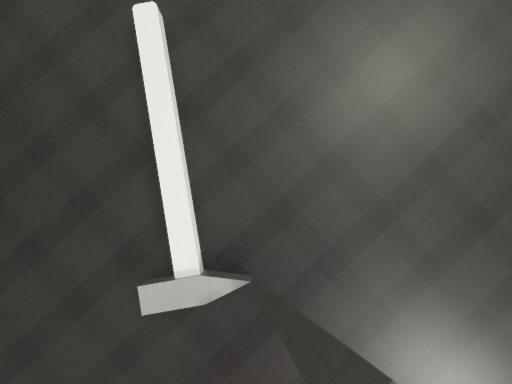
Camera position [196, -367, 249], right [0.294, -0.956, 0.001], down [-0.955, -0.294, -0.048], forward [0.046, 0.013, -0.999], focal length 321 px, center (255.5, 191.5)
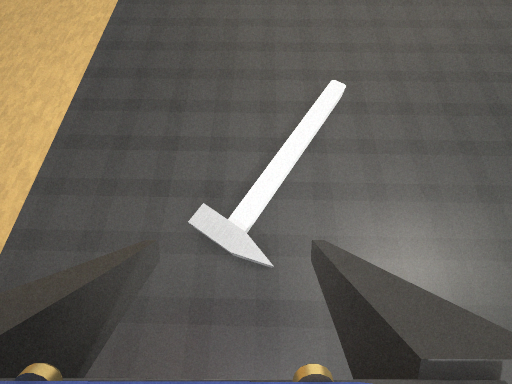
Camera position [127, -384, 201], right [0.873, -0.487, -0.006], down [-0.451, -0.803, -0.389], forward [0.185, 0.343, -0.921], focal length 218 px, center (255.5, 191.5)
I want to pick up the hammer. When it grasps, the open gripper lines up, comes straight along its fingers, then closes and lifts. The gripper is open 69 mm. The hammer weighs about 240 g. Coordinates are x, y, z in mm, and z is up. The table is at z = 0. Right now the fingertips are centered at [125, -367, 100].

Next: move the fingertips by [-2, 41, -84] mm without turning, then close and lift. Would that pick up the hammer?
No.

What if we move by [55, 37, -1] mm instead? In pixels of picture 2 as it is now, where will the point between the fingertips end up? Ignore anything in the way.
[292, 142]

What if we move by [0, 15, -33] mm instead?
[229, 235]

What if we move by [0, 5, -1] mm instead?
[230, 240]

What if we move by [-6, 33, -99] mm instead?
[222, 236]

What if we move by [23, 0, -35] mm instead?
[272, 239]

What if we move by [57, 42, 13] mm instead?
[293, 116]

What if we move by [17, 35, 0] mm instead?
[234, 173]

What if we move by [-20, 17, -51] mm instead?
[204, 253]
